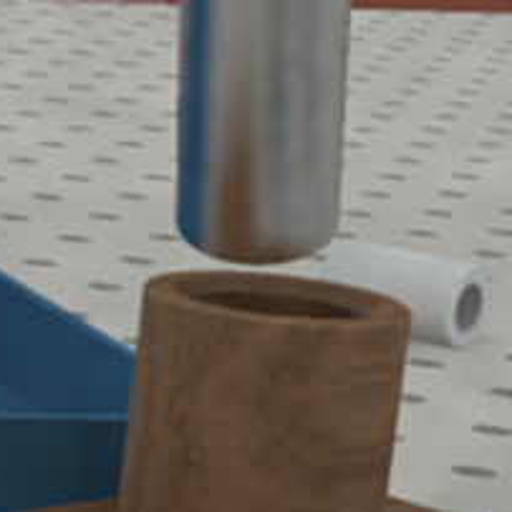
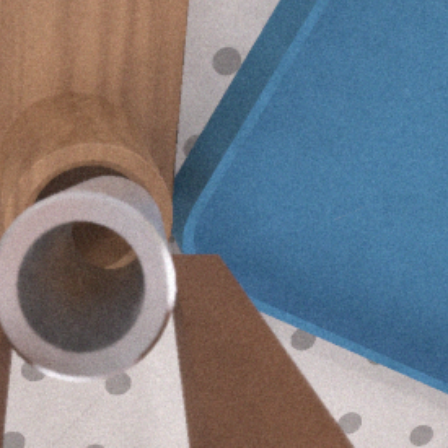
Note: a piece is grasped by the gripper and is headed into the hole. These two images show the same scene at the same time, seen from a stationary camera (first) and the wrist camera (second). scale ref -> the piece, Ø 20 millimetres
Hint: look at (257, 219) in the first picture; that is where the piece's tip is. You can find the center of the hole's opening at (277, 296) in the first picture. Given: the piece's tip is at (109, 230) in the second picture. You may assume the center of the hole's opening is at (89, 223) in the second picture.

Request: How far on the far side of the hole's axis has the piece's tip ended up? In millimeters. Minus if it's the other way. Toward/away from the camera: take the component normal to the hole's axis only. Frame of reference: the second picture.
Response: -2.2
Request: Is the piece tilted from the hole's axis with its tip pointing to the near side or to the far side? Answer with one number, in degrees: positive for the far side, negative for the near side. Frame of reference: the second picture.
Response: 25
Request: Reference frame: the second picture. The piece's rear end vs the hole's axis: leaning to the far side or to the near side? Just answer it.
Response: near side
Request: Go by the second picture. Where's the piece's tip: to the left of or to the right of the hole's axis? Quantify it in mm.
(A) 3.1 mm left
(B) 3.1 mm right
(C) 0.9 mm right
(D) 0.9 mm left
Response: B
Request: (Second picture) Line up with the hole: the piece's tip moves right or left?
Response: left
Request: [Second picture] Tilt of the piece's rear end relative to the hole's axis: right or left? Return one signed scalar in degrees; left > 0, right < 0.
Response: 4
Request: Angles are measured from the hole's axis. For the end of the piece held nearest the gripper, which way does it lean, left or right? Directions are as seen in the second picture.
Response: left
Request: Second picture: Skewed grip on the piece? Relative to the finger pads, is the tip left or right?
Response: right
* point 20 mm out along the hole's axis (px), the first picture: (298, 133)
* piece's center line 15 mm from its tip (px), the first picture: (260, 112)
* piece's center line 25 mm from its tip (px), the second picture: (102, 244)
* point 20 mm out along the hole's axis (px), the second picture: (105, 275)
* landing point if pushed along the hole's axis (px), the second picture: (101, 208)
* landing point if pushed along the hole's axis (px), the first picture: (248, 294)
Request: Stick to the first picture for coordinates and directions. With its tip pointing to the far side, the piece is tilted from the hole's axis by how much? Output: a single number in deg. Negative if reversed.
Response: 25
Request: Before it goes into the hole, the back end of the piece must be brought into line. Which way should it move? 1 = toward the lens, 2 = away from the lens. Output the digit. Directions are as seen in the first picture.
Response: 2
